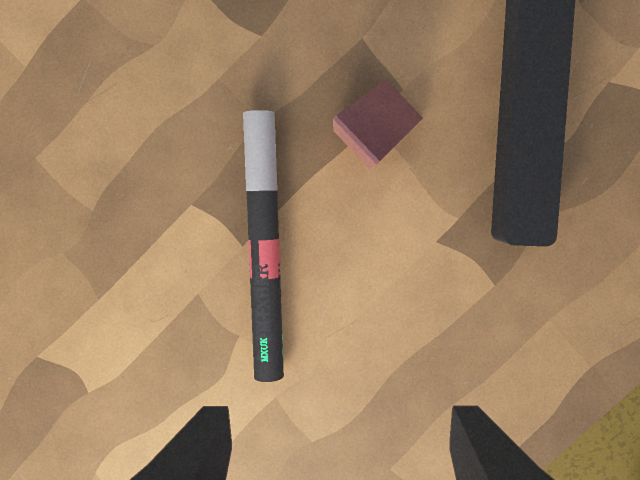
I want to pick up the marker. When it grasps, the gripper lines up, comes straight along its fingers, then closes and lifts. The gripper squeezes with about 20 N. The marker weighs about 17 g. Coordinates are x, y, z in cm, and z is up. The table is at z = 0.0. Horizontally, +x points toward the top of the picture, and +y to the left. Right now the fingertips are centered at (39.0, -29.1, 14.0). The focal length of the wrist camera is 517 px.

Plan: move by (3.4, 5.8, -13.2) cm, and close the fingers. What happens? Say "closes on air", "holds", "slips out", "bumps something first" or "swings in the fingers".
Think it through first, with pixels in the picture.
Open fingertips: (172, 250) and (286, 249)
Their height above the table: 0.8 cm
Way in: clear.
The fingers overlap it by 1.0 cm from their tips.
Width at the pads: 1.6 cm
Once gripped, the pads press on it head-on.
Weight: about 17 g
Center of mass: (264, 247)
The pads can hold that.
Answer: holds
